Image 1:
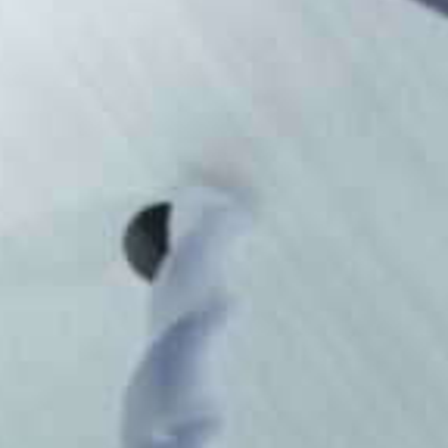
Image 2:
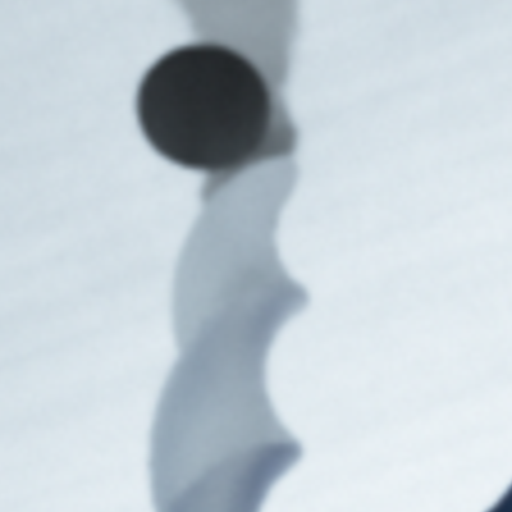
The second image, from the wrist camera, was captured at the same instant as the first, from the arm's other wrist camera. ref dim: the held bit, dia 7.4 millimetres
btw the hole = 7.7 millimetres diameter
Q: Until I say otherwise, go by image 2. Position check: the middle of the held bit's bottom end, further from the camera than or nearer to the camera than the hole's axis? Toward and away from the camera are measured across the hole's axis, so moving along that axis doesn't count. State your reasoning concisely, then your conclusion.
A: Image 2: leading end at (250, 203), hole at (202, 107)
Image 1: leading end at (217, 211), hole at (168, 244)
Let g be the gap along the axis, d the offset away from image 2's camera, and s the offset to the right in image 2
s ≈ 3.7 mm
In image 2 it looks 4.6 mm out along the axis: 0.36 g + 0.93 d - 0.03 s = 4.6
In image 1 it looks -3.4 mm out along the axis: 0.39 g - 0.18 d - 0.9 s = -3.4
Solving: g = 1.8 mm, d = 4.4 mm
=> further
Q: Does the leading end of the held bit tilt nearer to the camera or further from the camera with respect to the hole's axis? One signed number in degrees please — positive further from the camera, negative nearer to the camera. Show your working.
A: Leading end at (250, 203)
30 mm back along its center line: (228, 430)
If it were straight, that would be at (207, 439)
The difference has a component of 13.7 px nearer to the camera
At about 19.23 px/mm, that's 13.7 / 19.23 = 0.7 mm
Its back end leans asin(0.7 / 30) = 1° that way, so its leading end points further from the camera
=> 1
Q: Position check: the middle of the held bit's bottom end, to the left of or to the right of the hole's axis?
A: right
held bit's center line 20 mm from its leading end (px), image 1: (199, 304)
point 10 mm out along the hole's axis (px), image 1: (161, 293)
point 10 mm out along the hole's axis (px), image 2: (187, 172)
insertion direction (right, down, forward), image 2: [0.07, -0.25, 0.96]
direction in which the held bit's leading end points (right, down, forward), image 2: [0.04, -0.24, 0.97]
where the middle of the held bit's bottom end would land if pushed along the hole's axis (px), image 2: (252, 190)
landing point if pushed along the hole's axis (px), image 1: (218, 202)
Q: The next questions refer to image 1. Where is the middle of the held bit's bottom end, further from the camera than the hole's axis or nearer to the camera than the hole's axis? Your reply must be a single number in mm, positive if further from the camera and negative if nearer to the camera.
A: -4.4
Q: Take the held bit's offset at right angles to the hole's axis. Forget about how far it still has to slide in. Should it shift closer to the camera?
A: No
